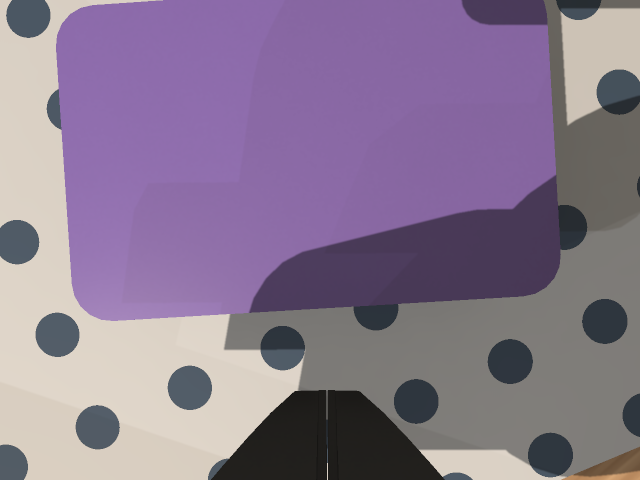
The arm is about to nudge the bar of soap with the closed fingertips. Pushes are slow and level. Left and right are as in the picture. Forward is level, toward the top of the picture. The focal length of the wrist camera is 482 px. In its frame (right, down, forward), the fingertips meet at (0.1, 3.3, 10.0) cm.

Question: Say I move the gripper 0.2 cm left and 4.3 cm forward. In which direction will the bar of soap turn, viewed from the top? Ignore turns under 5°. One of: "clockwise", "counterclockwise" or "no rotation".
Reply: no rotation
